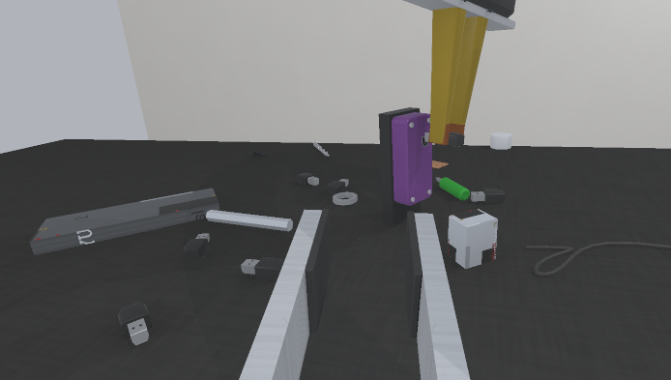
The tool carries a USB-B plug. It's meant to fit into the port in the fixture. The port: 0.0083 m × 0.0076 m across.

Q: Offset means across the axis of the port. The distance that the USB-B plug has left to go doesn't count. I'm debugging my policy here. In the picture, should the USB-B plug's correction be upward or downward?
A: Downward
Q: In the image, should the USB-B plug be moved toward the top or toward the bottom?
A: Bottom
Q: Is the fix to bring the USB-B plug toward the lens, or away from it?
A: Away from the lens, 2.2 mm.
